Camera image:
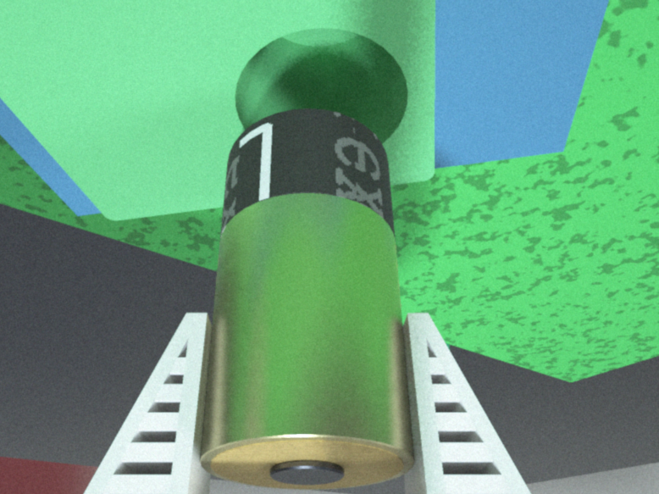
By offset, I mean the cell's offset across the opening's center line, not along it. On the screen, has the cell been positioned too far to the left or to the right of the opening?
It has been positioned too far to the left.
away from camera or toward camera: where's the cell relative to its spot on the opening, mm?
away from camera, 4.8 mm
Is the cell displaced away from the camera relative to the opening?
Yes
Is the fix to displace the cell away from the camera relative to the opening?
No
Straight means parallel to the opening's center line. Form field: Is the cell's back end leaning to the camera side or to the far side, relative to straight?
The back end leans 3° to the camera side.
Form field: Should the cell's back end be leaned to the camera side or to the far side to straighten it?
The back end should be leaned 3° to the far side.
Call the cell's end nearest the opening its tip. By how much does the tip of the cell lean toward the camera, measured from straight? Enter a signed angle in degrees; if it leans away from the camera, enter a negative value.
-3°
